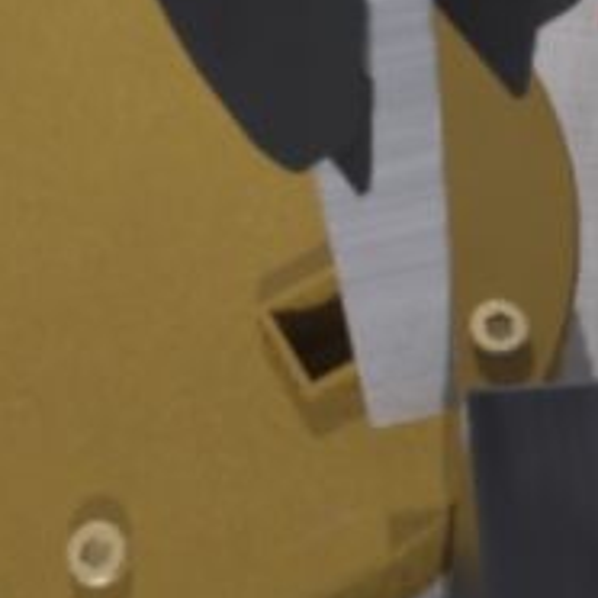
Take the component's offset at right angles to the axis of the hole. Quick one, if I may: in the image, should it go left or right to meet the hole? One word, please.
left
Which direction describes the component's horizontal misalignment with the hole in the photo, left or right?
Right
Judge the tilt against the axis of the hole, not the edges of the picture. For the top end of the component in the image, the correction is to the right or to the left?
right
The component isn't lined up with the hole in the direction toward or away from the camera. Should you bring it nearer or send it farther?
Farther
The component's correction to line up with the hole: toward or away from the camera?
Away
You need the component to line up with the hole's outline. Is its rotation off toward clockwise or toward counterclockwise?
It's off toward clockwise.
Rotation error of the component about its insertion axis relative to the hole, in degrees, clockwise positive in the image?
+17.9
